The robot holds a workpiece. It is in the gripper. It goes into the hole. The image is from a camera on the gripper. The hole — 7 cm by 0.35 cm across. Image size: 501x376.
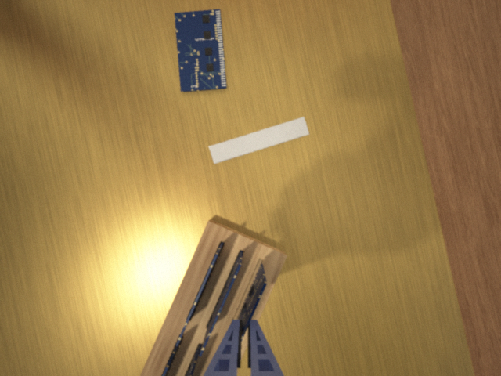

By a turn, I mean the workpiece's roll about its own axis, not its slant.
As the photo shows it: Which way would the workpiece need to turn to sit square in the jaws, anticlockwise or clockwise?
Anticlockwise
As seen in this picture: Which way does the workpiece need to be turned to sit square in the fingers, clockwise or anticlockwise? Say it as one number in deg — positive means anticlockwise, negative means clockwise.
24
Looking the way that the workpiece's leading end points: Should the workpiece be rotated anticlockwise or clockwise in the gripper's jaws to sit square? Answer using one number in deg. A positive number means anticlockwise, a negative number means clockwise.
24
